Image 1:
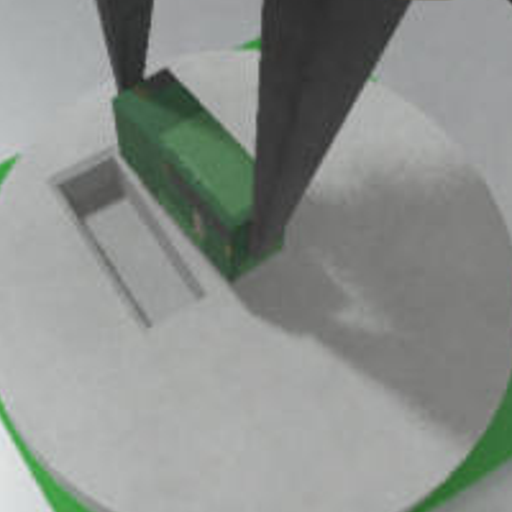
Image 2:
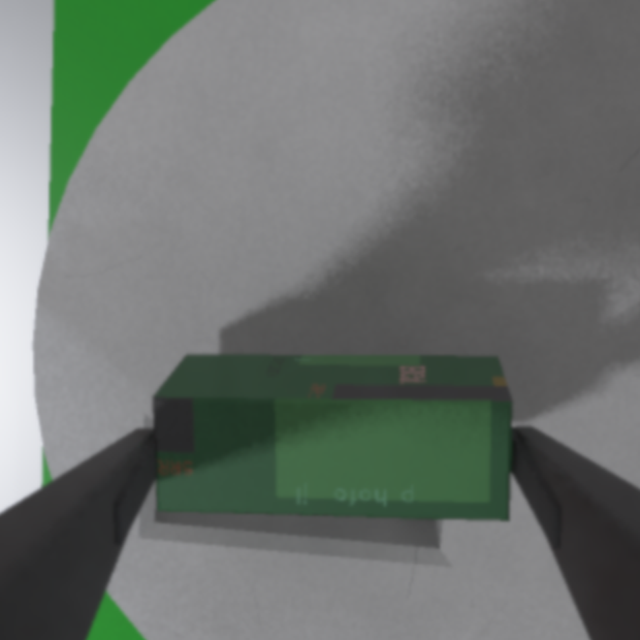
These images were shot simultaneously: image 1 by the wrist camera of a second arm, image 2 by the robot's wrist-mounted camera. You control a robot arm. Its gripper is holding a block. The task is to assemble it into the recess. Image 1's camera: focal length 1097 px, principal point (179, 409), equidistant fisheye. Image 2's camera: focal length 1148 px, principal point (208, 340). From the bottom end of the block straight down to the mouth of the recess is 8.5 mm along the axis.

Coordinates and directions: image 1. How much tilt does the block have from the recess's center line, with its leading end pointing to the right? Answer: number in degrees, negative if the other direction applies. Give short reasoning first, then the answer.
Leading end at (199, 201)
20 mm back along its center line: (197, 152)
If it were straight, that would be at (202, 156)
The difference has a component of 4.6 px to the left
At about 4.71 px/mm, that's 4.6 / 4.71 = 1.0 mm
Its rear end leans asin(1.0 / 20) = 3° that way, so its leading end points to the right
Answer: 3
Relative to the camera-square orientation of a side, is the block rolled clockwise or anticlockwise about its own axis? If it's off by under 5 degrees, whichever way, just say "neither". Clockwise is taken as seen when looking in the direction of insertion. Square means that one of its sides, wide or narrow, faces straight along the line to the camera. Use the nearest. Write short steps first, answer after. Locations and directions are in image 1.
Across its leading end, its midline runs from (175, 217) to (223, 186)
Square to the camera, that would run from (169, 203) to (230, 200)
So it's rolled about 34° anticlockwise
Answer: anticlockwise
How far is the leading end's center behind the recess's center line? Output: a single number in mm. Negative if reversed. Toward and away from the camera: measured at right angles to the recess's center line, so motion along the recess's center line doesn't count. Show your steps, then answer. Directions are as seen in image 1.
Image 1: leading end at (199, 201), recess at (129, 234)
Image 2: leading end at (339, 405), recess at (298, 490)
Let g be the gap along the axis, d the offset away from image 1's camera, and s the offset to the right in image 1
s ≈ 16.2 mm
In image 1 it looks 6.5 mm out along the axis: 0.46 g + 0.88 d - 0.06 s = 6.5
In image 2 it looks -12.3 mm out along the axis: 0.33 g - 0.47 d - 0.82 s = -12.3
Solving: g = 8.6 mm, d = 4.0 mm
Answer: 4.0
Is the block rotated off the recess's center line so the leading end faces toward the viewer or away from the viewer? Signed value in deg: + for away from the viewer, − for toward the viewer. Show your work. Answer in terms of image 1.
If it were straight, the block would be seen about 29° from end-on
It's seen about 32° from end-on
Its rear end leans 32 - 29 = 3° away from the viewer, so its leading end points toward the viewer
Answer: -3
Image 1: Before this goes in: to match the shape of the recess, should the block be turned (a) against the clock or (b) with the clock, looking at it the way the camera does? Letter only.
b
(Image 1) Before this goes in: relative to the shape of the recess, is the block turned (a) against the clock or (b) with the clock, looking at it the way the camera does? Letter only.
a
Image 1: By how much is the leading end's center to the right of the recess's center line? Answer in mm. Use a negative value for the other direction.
16.2
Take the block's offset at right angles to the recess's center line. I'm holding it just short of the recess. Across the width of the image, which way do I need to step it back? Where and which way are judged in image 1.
To the left.
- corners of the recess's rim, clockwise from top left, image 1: (55, 181), (113, 152), (208, 292), (148, 324)
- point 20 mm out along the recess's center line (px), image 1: (127, 192)
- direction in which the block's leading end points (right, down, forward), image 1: [0.04, 0.35, 0.93]
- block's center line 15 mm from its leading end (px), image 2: (332, 438)
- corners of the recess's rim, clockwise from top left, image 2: (156, 427), (452, 452), (441, 553), (152, 527)
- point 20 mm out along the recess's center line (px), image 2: (294, 541)
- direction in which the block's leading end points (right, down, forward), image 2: [0.17, -0.22, 0.96]
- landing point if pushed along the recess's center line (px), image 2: (338, 390)
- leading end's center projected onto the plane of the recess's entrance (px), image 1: (198, 219)
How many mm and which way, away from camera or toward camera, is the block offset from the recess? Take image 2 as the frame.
15.8 mm toward the camera.
